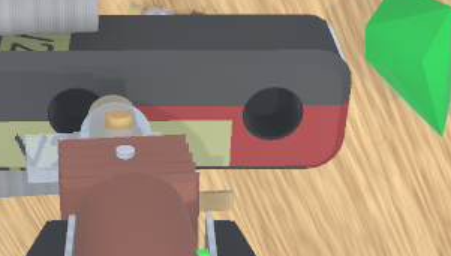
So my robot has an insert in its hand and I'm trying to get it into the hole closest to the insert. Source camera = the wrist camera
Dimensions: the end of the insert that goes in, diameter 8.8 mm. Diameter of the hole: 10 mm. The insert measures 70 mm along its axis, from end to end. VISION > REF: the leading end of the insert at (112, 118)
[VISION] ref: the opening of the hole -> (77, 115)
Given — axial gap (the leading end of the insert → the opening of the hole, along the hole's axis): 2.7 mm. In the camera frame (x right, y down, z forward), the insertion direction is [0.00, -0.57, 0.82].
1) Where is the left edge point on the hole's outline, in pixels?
(50, 112)
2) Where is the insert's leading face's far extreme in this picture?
(110, 140)
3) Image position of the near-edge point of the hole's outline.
(79, 90)
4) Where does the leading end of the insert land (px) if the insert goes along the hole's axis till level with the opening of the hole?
(112, 110)
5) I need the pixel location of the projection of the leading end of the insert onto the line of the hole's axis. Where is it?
(77, 122)
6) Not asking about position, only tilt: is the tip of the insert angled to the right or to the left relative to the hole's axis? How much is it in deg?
Left, 4°
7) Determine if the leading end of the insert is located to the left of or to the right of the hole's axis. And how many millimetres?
Right, 6 mm
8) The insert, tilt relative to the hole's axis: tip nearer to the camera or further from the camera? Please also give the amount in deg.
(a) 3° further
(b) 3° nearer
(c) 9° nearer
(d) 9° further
d
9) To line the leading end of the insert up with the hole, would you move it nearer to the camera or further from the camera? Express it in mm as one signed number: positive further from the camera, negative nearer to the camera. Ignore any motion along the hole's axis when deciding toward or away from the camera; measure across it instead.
1
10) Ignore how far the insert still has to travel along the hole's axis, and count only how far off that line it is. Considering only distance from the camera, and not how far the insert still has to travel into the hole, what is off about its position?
It is too close to the camera
